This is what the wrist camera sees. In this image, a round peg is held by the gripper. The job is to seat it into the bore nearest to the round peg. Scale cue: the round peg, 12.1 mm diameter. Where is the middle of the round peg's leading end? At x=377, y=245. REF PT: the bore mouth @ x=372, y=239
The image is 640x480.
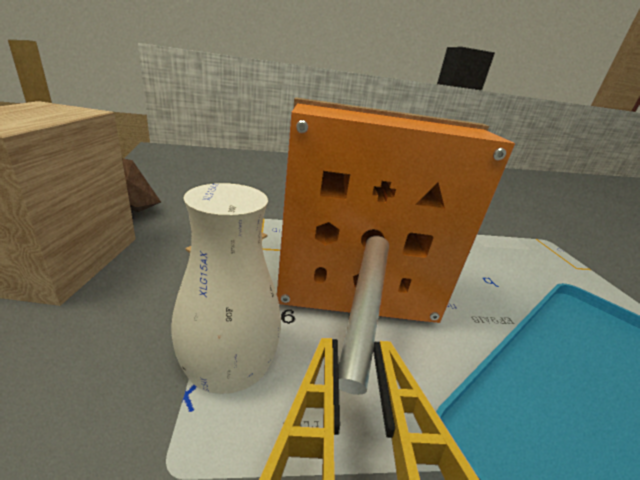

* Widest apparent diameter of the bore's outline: 24 px
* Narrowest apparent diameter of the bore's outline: 20 px
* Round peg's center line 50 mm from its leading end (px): x=362, y=323
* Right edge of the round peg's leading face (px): x=389, y=244
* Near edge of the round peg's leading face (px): x=374, y=236
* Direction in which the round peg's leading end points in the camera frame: [0.26, -0.67, 0.70]
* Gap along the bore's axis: 3.3 mm
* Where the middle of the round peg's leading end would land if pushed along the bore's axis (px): x=376, y=242
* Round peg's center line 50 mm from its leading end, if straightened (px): x=394, y=306

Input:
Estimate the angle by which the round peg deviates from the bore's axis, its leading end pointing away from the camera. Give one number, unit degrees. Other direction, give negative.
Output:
-10

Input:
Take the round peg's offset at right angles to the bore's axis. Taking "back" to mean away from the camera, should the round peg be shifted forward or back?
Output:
forward

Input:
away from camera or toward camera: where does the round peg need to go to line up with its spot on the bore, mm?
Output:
toward camera, 2.1 mm

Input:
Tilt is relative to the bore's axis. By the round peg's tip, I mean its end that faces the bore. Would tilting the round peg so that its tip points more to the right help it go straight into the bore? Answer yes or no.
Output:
no

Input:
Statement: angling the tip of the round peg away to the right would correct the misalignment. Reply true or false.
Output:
false

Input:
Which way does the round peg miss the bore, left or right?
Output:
right
